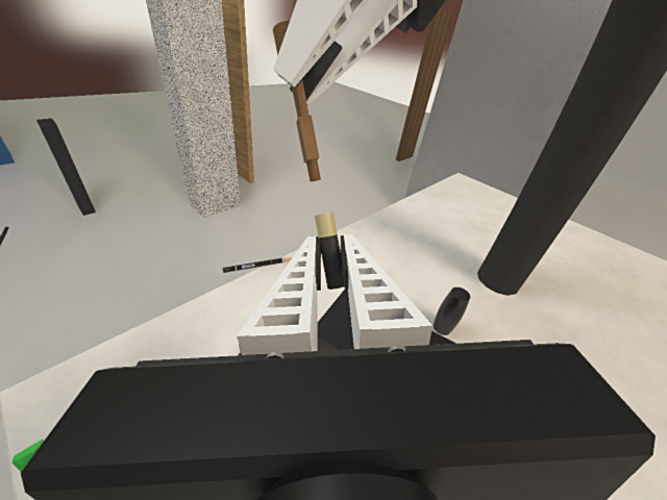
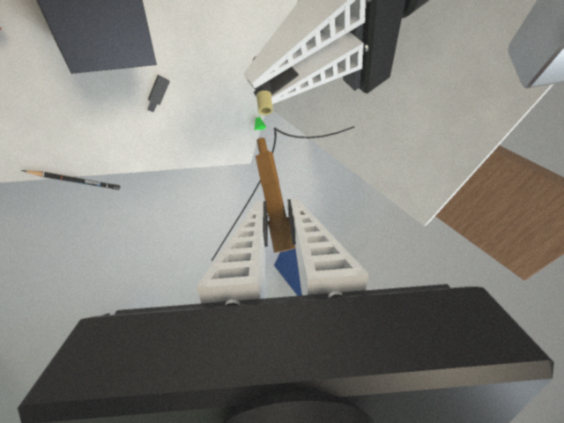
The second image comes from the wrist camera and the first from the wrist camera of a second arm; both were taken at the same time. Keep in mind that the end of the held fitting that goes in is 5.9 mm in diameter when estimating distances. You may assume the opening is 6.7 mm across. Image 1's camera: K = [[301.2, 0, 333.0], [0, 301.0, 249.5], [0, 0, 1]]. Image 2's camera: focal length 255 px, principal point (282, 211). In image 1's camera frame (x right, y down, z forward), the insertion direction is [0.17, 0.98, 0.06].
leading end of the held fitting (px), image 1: (315, 180)
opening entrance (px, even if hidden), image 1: (324, 214)
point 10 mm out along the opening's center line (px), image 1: (320, 194)
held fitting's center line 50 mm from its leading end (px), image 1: (296, 79)
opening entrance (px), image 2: (265, 111)
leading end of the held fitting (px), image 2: (260, 139)
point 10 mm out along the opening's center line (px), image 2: (267, 125)
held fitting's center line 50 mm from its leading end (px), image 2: (276, 213)
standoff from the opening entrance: 18.2 mm
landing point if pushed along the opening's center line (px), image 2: (258, 114)
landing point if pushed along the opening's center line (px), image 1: (321, 215)

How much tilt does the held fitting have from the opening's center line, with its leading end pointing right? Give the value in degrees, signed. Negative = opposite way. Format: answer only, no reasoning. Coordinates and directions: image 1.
1

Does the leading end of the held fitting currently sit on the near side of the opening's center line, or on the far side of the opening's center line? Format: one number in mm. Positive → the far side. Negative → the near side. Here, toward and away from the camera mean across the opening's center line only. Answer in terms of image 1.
5.6

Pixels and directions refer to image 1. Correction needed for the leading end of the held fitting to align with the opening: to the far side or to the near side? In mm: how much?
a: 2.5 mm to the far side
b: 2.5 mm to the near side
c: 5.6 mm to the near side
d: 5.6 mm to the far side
c

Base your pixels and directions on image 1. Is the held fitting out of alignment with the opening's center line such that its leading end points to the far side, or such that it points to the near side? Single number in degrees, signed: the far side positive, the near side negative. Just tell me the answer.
6
